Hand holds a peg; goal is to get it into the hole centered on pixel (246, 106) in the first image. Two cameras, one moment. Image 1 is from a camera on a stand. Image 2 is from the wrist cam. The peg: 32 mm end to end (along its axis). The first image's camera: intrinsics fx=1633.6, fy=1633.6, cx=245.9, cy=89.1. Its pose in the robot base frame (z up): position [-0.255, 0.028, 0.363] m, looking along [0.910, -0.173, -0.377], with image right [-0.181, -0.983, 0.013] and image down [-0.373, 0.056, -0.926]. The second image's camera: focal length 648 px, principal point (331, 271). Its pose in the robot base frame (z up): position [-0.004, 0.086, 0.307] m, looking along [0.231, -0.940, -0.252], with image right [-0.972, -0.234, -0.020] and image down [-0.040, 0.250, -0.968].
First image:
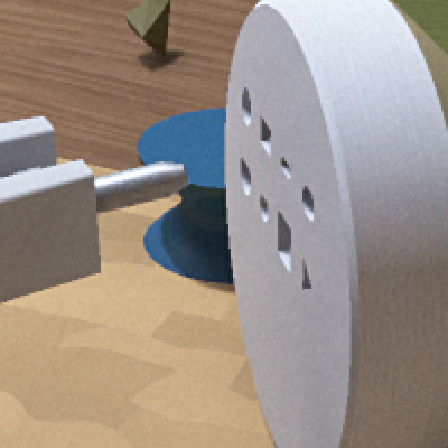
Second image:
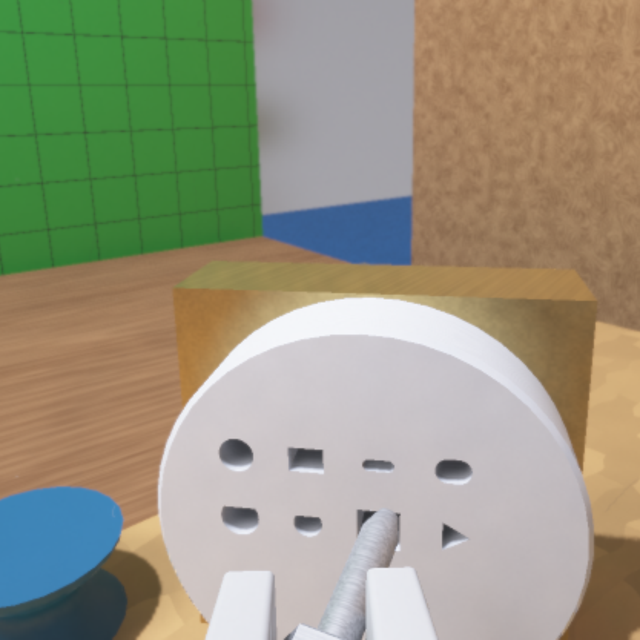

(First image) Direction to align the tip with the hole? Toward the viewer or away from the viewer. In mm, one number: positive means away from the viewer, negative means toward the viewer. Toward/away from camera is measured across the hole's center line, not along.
32.2
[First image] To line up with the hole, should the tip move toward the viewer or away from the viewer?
Away
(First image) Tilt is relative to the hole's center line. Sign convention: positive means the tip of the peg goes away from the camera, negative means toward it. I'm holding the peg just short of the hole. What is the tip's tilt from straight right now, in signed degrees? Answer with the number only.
-19
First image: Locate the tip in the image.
(186, 174)
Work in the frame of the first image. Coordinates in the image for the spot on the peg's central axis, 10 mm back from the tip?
(133, 186)
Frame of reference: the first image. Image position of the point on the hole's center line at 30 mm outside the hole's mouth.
(100, 118)
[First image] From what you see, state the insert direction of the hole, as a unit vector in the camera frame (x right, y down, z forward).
[0.97, -0.08, 0.23]
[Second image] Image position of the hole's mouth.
(236, 454)
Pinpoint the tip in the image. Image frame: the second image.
(387, 516)
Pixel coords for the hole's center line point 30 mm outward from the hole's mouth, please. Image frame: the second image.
(180, 547)
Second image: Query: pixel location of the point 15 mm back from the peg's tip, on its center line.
(356, 591)
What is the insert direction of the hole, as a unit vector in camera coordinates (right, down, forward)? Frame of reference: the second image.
[0.17, -0.25, 0.95]
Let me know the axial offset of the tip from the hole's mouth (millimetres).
19.7
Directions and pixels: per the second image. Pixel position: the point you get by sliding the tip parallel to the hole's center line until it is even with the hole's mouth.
(396, 456)
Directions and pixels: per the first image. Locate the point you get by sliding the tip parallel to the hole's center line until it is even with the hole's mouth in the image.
(291, 164)
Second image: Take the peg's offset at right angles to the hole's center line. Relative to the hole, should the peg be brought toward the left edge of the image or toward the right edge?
It should be brought toward the left edge.
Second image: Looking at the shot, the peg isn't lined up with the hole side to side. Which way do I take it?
Left
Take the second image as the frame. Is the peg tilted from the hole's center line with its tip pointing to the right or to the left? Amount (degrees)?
7 deg right
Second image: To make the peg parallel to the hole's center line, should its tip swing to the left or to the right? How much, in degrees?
7 deg left
